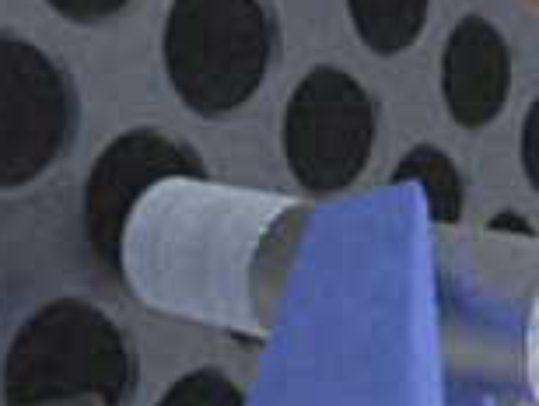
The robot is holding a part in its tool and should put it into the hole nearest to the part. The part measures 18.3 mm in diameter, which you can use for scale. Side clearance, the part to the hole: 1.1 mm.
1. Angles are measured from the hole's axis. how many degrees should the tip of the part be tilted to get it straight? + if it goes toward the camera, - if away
-6°

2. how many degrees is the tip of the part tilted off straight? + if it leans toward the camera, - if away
+6°

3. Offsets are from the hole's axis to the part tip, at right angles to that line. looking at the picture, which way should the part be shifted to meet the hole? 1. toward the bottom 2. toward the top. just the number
2

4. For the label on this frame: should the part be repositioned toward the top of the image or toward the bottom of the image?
Top
